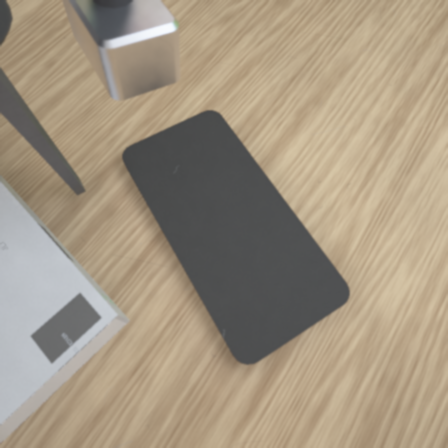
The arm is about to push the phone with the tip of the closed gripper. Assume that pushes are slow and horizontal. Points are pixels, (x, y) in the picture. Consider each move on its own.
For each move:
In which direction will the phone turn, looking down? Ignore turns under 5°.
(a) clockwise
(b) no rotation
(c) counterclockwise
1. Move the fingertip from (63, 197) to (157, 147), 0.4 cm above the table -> a
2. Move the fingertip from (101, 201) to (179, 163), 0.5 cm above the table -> a
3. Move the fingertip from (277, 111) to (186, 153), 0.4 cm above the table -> c
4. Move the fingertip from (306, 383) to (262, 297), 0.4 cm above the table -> b
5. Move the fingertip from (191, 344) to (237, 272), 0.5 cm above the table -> c
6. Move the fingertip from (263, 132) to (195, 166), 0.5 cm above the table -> c
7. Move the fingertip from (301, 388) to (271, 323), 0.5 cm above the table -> b
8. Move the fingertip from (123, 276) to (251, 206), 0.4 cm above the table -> b
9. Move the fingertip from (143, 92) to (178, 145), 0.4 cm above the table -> b
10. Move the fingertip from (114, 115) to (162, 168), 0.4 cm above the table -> b
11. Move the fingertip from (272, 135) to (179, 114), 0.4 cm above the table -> c
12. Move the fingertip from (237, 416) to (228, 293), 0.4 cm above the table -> c
